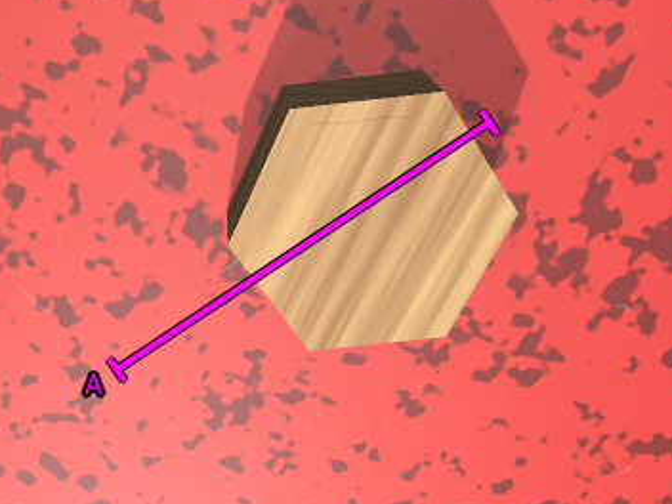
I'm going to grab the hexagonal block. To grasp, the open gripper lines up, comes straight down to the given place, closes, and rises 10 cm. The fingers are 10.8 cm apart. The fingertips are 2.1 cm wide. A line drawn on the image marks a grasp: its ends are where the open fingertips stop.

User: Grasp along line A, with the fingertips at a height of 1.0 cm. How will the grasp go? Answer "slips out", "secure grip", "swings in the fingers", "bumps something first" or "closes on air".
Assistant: secure grip
